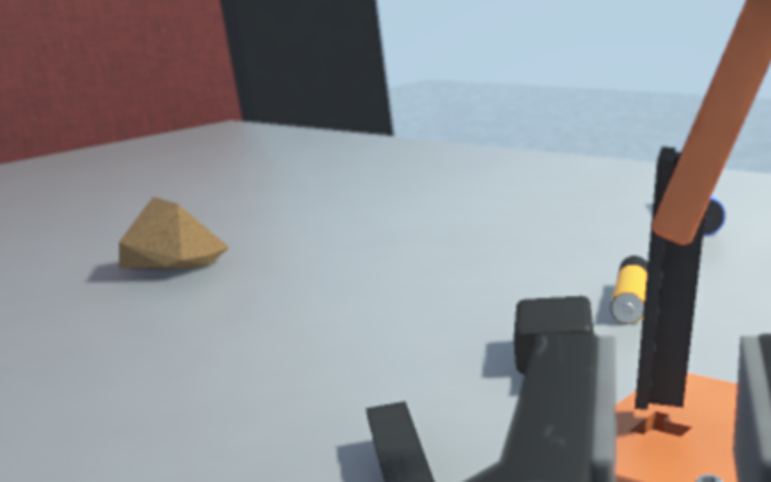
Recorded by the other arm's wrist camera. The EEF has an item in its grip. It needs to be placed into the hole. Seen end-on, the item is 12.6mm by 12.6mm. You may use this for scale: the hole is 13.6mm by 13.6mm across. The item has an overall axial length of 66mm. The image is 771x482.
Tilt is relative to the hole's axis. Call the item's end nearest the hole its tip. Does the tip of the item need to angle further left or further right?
Further right

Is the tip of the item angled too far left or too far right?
Too far left

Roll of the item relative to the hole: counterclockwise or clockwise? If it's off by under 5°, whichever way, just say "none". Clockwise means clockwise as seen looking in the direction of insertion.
counterclockwise

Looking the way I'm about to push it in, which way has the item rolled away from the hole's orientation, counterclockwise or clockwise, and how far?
Counterclockwise, 26°.

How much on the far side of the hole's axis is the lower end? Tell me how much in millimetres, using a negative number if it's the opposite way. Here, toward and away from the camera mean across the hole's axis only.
4

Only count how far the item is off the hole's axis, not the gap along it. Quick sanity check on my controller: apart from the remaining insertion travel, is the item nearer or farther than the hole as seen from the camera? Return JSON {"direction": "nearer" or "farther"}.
{"direction": "farther"}

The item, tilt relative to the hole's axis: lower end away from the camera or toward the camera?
away

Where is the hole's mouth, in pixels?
(664, 426)

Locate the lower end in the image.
(660, 400)

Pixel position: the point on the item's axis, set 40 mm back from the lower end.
(675, 258)

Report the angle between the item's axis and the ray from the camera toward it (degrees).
61°

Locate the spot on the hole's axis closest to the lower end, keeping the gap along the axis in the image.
(663, 407)

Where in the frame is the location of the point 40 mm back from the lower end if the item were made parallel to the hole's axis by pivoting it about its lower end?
(656, 254)

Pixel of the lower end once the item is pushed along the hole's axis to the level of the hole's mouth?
(660, 419)
